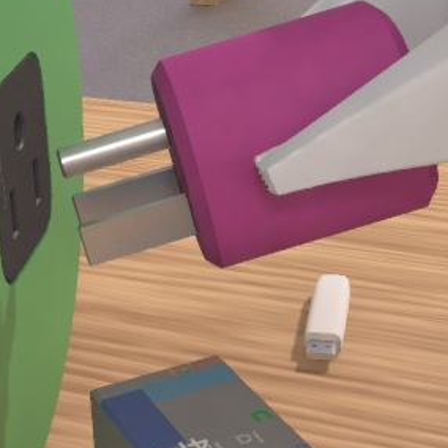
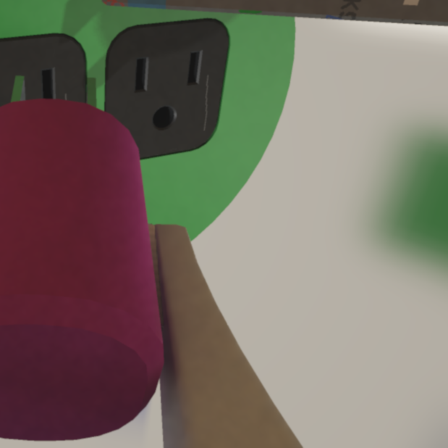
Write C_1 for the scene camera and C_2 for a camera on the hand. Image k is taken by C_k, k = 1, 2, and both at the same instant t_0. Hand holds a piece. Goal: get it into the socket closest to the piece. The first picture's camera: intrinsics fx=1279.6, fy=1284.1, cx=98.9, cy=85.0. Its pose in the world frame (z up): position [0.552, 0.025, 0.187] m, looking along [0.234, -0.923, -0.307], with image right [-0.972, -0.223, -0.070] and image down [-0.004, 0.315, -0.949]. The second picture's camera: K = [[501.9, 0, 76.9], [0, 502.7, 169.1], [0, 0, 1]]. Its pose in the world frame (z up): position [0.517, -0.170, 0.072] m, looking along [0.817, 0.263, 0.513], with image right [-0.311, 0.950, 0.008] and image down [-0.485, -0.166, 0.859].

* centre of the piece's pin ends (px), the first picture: (70, 199)
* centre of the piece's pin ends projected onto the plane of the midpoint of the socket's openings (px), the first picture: (15, 198)
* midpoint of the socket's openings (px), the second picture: (19, 114)
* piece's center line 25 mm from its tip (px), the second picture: (49, 210)
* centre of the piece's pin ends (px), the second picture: (56, 113)
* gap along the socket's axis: 8.8 mm

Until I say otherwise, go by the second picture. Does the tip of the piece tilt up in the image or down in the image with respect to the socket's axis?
up

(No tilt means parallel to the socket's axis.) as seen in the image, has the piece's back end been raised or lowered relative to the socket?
it's been lowered.
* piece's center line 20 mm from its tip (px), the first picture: (197, 161)
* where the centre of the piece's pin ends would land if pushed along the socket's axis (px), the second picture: (44, 96)
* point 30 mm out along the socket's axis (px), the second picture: (61, 191)

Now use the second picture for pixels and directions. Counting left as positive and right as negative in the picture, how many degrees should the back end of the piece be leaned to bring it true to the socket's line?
-18°

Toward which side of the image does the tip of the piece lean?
Right

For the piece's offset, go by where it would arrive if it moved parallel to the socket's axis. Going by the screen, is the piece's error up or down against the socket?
The error is up on the screen.
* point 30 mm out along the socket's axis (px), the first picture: (214, 169)
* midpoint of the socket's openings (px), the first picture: (23, 165)

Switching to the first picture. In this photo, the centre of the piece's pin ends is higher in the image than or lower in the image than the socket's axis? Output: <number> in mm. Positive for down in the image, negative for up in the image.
+5.0

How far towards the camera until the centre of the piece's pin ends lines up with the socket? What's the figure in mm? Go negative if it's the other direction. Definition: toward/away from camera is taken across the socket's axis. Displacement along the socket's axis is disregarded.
-3.8

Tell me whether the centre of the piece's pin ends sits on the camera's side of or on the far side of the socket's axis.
camera's side
